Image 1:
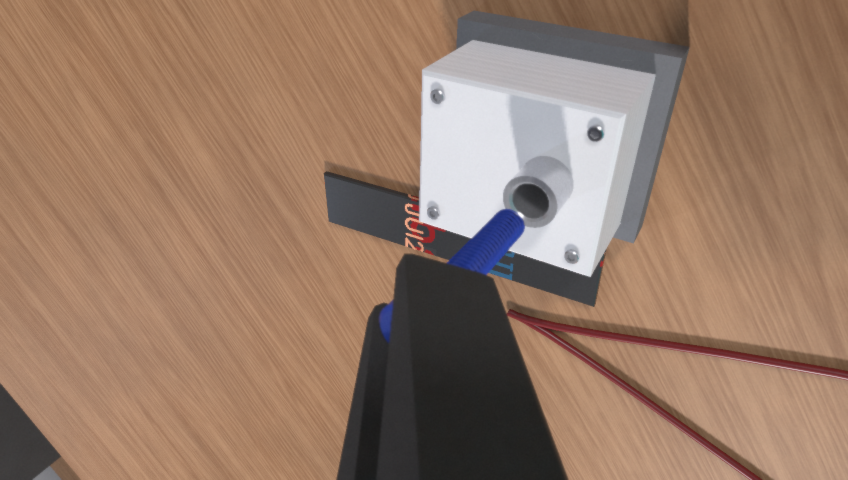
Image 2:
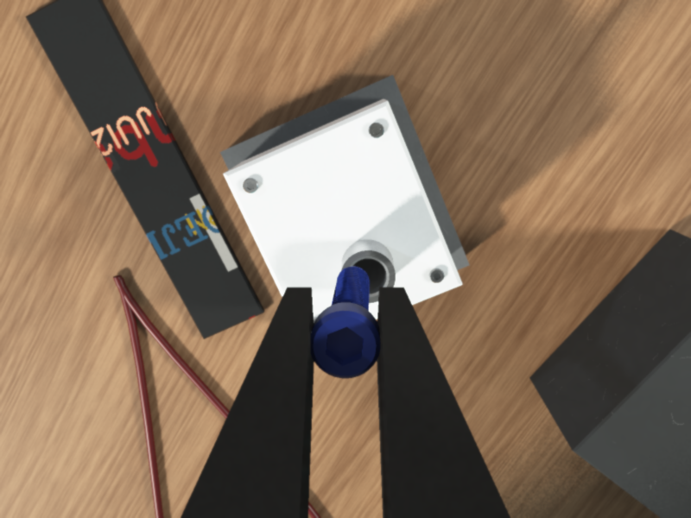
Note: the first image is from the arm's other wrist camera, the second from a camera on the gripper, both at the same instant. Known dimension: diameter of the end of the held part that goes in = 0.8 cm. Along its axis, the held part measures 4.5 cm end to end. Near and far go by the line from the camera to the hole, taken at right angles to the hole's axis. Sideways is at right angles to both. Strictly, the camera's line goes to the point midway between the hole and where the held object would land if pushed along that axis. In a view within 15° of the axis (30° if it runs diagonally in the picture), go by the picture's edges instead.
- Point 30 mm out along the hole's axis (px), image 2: (370, 318)
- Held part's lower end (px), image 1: (510, 223)

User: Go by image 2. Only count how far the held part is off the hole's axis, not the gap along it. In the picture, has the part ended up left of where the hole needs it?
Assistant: Yes

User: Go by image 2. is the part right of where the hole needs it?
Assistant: no
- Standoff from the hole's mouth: 6 mm
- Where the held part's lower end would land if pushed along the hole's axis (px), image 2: (353, 274)
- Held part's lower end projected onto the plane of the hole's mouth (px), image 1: (520, 211)
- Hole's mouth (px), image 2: (368, 277)

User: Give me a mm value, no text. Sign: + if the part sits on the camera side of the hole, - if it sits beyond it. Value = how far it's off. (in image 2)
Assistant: 1
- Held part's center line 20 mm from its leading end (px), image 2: (350, 305)
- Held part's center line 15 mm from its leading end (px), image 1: (480, 254)

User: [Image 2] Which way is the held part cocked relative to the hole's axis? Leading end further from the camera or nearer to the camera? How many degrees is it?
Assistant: 2° further

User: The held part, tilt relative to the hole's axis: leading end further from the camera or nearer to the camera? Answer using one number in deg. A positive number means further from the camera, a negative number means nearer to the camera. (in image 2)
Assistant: +2
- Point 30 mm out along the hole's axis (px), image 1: (474, 268)
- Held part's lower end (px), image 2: (353, 281)
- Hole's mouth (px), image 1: (529, 202)
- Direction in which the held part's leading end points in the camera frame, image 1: [0.52, -0.48, 0.70]

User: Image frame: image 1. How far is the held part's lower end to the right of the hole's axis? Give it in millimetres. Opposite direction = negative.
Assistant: 0

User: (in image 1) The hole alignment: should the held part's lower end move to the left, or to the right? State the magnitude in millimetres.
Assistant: 0 mm
